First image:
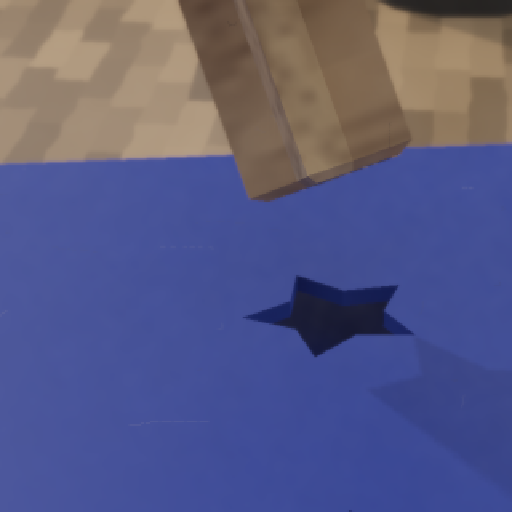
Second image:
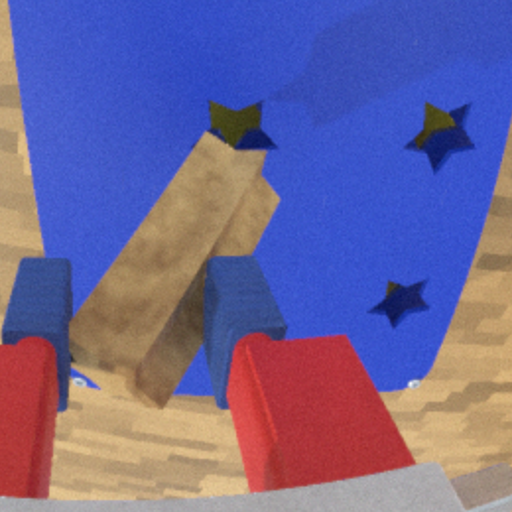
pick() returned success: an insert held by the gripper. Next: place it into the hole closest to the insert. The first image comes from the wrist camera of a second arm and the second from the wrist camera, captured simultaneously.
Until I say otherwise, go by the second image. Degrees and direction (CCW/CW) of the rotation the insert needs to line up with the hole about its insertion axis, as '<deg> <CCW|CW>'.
3.5 CCW

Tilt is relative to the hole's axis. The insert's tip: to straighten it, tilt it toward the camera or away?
Away, by 15.7°.

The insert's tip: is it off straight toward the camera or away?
Toward, by 15.7°.

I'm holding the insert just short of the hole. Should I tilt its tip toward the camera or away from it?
Away from the camera.

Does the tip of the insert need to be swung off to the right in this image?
No.

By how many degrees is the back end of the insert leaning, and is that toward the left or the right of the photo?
27.1°, toward the left.

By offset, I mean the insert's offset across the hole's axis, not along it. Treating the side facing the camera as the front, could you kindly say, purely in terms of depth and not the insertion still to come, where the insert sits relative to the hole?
In front of it

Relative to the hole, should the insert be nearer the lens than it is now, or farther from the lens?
Farther

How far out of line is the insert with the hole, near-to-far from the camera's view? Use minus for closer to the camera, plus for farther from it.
-1.0 mm
